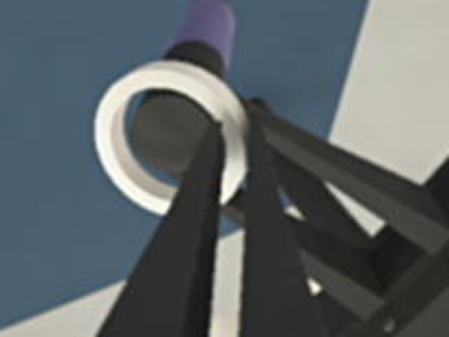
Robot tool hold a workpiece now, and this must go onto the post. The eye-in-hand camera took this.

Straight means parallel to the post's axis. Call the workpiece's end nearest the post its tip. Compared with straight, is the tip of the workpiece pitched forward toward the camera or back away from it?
The tip is pitched forward toward the camera.
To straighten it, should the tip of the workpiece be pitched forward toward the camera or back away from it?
The tip should be pitched back away from the camera.
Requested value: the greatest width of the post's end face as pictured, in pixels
84 px
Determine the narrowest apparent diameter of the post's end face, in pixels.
76 px
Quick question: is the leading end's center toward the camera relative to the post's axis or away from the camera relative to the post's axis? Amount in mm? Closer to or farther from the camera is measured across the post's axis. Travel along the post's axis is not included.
Toward, 7 mm
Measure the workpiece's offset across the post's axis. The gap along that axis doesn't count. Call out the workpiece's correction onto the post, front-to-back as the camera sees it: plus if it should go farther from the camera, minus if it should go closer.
+7 mm
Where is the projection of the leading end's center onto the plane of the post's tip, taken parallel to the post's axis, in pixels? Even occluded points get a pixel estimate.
(183, 114)
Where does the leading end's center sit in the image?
(177, 135)
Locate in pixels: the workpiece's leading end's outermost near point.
(197, 67)
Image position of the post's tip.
(170, 135)
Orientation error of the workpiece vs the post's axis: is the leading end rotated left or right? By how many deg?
Right, 13°
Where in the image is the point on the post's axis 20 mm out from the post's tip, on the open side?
(160, 167)
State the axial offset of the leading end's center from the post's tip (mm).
14 mm
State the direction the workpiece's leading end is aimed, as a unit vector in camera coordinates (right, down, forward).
[0.27, -0.37, 0.89]
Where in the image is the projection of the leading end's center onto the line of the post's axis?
(163, 157)
